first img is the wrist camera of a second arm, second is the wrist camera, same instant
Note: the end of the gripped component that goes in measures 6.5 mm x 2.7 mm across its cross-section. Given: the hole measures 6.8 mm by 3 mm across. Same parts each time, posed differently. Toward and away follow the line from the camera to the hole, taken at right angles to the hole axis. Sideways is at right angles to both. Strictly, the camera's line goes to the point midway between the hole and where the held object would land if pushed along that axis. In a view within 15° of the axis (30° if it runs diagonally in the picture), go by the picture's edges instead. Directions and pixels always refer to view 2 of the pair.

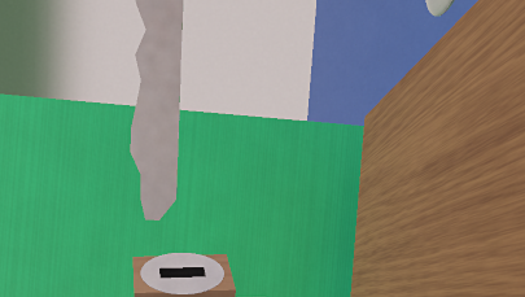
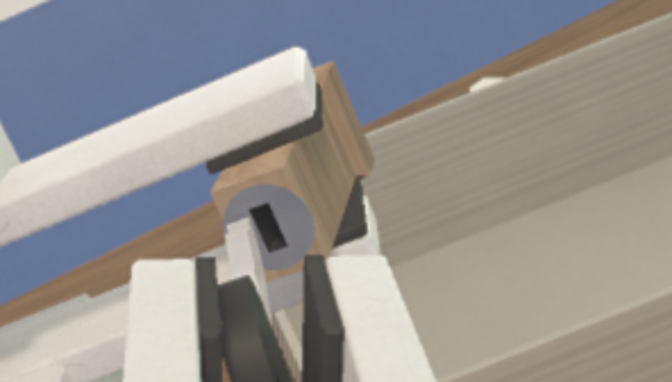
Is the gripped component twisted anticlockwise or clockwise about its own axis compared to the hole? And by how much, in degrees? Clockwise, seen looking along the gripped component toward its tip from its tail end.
Clockwise, 5 degrees

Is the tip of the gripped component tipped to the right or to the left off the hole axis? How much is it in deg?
Left, 12 degrees

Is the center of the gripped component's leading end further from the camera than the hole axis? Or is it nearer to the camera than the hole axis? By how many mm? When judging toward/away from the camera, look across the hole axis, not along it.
Nearer, 2.8 mm

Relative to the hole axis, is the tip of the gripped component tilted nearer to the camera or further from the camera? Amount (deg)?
Further, 9 degrees
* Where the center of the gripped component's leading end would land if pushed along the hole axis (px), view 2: [255, 199]
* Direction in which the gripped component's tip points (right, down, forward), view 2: [-0.05, -0.40, 0.91]

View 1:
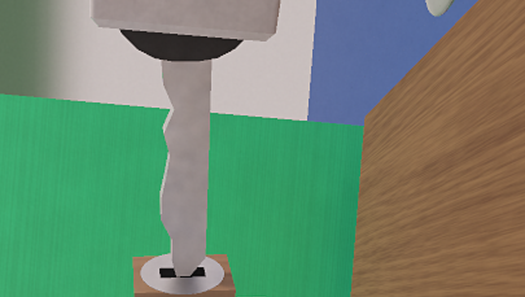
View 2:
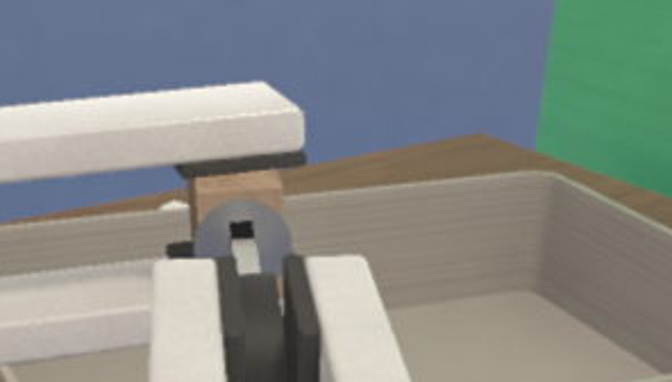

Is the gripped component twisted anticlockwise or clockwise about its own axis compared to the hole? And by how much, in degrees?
0 degrees

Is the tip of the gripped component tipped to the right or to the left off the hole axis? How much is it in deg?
0 degrees

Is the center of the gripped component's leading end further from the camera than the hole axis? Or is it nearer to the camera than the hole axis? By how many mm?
0.0 mm

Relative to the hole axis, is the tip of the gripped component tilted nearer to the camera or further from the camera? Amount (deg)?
0 degrees
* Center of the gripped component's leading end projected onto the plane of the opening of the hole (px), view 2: [242, 246]
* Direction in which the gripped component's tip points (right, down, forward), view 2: [-0.05, -0.34, 0.94]

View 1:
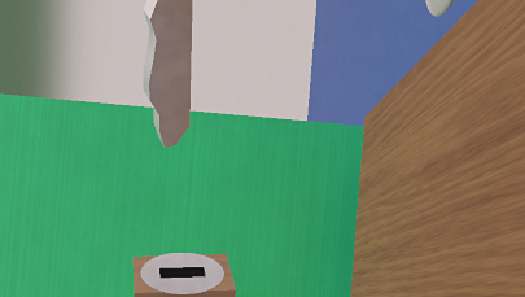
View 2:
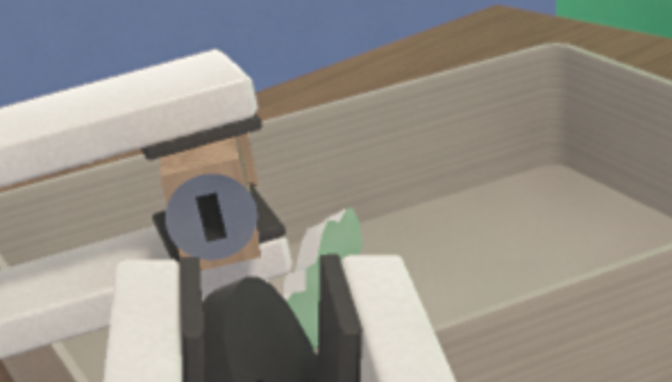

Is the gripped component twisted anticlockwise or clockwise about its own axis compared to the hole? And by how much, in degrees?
Anticlockwise, 17 degrees

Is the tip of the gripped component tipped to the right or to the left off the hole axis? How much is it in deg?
Right, 19 degrees

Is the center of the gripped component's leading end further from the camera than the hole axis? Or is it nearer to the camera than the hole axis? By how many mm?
Nearer, 1.4 mm
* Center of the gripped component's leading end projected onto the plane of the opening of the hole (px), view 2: [332, 181]
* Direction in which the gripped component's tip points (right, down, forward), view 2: [0.27, -0.43, 0.86]

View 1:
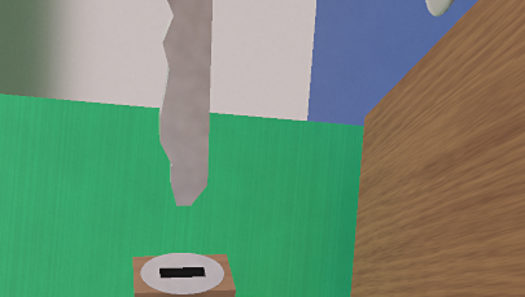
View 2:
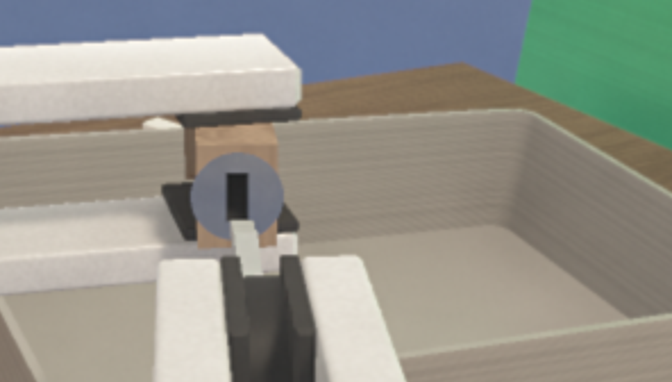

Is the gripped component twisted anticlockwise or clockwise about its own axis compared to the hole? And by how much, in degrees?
0 degrees

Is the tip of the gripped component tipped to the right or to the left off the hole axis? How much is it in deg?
0 degrees

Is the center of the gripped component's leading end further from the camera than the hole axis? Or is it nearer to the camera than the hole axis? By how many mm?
0.0 mm

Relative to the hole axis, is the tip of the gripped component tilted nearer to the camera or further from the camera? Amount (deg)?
0 degrees
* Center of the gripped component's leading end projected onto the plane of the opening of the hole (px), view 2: [237, 197]
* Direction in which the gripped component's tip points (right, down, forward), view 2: [-0.05, -0.40, 0.91]

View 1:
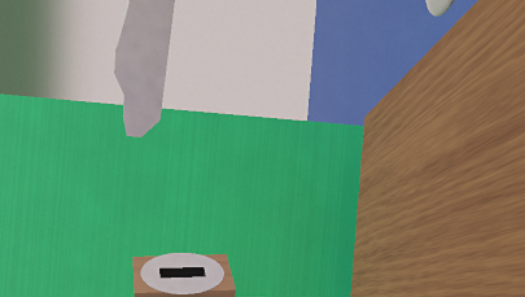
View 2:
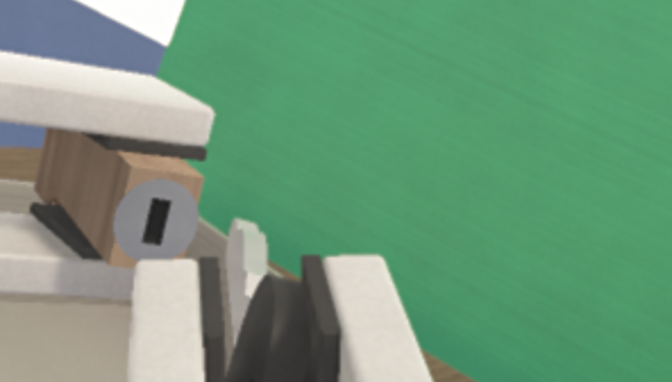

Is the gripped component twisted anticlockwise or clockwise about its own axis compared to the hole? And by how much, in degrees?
Clockwise, 1 degree

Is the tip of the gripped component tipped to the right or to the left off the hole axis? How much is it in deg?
Right, 18 degrees

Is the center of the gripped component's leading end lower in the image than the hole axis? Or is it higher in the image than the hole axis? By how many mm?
Higher, 5.4 mm

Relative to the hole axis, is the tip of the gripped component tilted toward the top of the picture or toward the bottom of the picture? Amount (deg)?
Up, 1 degree
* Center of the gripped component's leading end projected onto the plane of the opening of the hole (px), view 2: [189, 180]
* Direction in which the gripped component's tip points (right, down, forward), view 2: [-0.05, -0.40, 0.91]

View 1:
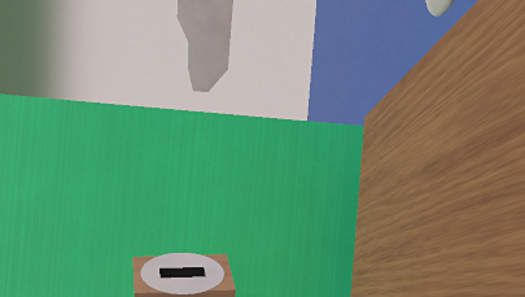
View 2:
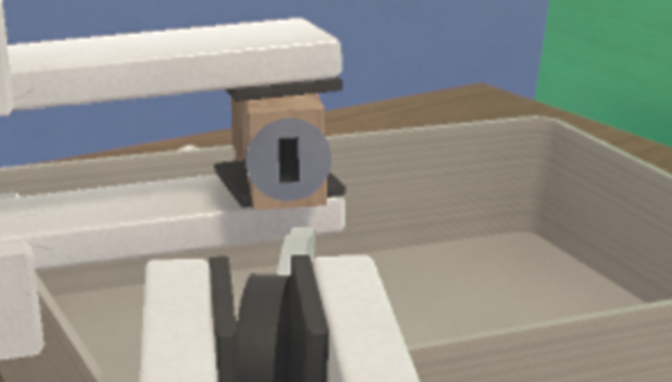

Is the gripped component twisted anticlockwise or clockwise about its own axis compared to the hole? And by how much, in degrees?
Clockwise, 3 degrees

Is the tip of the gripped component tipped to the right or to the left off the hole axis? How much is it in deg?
Right, 11 degrees

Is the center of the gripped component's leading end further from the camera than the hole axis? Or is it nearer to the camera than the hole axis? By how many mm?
Further, 1.9 mm
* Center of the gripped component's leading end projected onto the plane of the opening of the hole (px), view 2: [286, 174]
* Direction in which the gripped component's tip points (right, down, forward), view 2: [0.14, -0.38, 0.91]
